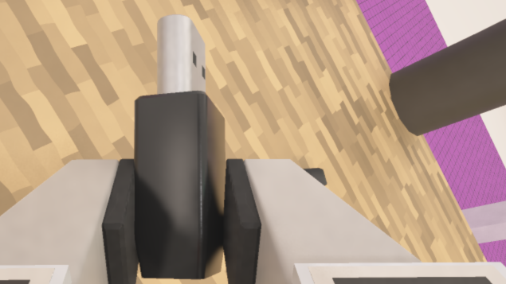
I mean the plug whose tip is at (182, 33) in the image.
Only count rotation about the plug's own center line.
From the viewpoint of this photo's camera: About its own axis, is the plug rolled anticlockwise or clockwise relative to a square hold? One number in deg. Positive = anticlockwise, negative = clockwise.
16
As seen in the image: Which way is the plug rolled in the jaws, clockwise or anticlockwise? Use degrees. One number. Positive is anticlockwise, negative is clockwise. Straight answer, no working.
16
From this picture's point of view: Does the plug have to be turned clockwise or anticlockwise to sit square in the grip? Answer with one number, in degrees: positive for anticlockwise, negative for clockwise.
-16
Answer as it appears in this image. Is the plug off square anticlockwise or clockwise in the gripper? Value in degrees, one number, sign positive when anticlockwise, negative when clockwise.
16
